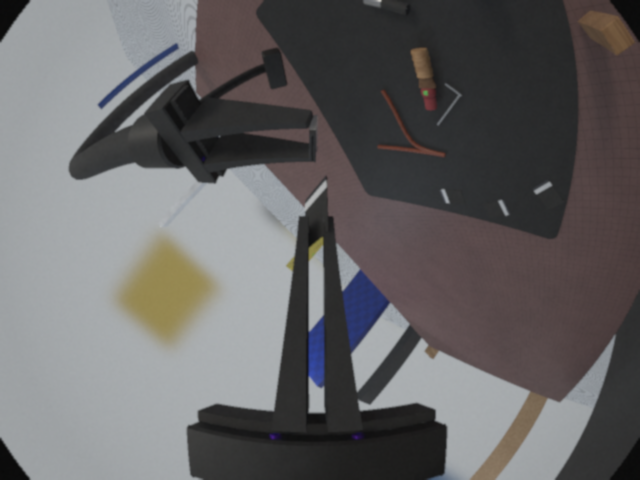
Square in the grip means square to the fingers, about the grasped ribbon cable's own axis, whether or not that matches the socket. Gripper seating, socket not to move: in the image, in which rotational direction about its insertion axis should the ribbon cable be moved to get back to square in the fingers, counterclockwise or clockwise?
Counterclockwise

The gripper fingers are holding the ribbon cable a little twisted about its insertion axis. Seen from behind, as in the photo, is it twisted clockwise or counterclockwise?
Clockwise

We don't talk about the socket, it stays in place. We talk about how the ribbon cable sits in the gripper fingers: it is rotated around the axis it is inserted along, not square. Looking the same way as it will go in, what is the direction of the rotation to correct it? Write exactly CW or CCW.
CCW

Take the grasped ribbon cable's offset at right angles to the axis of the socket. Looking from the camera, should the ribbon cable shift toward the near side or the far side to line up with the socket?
Far side

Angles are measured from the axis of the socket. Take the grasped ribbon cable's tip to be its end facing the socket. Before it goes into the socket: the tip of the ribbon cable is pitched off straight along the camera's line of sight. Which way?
Away from the lens

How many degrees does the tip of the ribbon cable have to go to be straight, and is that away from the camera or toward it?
8°, toward the camera

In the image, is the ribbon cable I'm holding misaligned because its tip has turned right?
No

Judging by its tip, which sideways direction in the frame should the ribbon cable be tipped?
Right

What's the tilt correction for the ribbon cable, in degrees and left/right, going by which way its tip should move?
3° right

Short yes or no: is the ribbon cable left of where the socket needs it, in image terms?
No

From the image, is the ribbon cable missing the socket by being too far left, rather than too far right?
No

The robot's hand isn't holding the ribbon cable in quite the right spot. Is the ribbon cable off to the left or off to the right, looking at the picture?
It's off to the right.

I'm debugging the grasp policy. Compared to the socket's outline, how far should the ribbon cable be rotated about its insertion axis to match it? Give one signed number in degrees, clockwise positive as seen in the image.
-29°

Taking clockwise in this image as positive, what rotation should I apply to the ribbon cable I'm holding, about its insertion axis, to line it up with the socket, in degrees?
-29°

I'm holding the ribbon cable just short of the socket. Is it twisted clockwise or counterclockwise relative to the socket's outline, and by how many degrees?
Clockwise, 29 degrees.
